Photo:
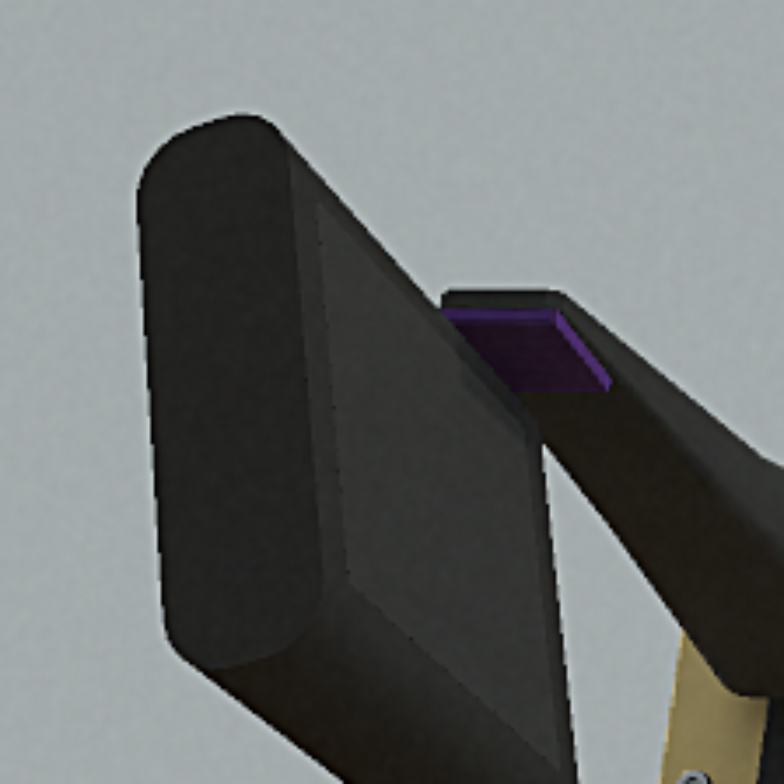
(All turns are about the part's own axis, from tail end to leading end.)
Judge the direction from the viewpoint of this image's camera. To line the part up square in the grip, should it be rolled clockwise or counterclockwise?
clockwise

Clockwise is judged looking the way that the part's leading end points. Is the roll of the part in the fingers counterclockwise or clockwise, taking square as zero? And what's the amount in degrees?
clockwise, 16°

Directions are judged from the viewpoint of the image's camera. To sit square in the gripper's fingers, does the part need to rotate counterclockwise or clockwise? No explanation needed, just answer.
clockwise

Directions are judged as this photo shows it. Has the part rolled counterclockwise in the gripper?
yes
